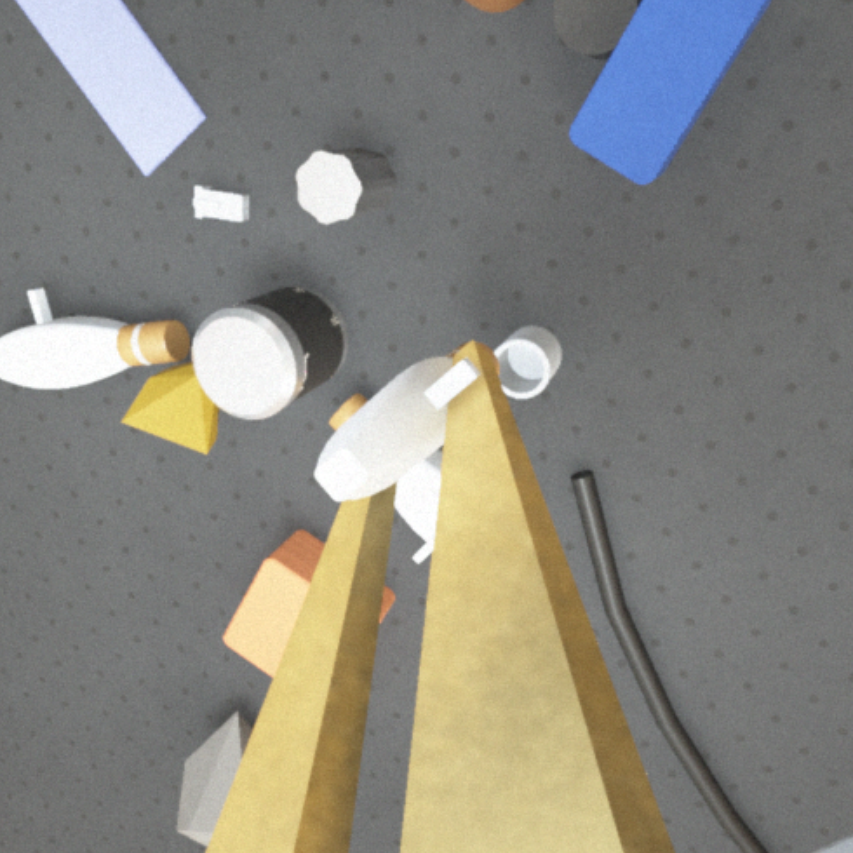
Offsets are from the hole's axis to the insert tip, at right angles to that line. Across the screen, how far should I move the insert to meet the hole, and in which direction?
7.0 mm to the right
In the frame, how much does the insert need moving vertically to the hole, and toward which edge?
4.5 mm, toward the bottom edge
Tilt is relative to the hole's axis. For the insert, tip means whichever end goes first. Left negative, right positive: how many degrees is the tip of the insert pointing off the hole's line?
2.4°
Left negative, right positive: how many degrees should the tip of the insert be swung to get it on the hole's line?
-2.4°
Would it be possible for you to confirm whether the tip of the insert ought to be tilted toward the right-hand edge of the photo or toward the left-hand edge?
It ought to be tilted toward the left-hand edge.
